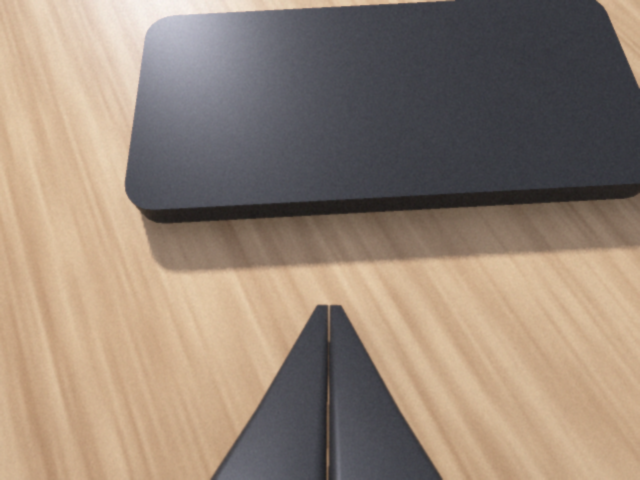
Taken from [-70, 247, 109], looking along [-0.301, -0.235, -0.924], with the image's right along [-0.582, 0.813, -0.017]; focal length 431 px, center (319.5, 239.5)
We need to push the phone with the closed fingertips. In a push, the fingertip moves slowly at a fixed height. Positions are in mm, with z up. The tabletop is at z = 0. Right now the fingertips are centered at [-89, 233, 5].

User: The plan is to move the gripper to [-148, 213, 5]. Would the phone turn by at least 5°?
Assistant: No
